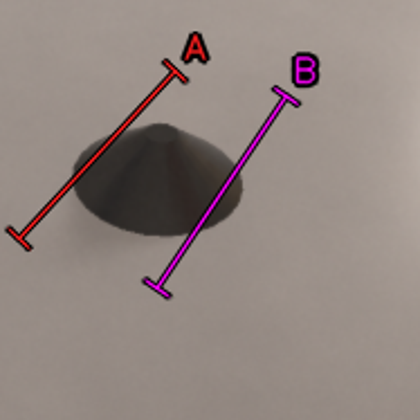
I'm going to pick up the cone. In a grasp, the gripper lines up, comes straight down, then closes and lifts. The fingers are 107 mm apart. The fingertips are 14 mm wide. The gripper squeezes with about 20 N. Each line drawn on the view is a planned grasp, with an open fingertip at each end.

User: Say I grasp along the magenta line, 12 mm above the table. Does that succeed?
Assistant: No
